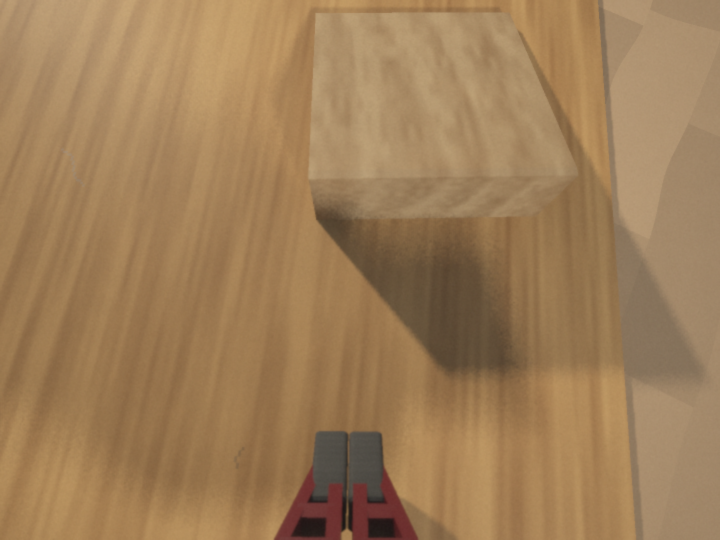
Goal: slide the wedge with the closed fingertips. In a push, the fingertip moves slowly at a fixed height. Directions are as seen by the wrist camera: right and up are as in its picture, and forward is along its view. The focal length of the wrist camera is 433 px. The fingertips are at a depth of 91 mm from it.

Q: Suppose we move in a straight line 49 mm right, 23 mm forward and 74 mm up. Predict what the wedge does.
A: It slides, and turns counterclockwise by about 30° (seen from above).

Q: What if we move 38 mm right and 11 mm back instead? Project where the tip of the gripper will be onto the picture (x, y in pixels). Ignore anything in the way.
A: (552, 471)

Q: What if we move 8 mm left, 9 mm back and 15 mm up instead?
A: (304, 388)
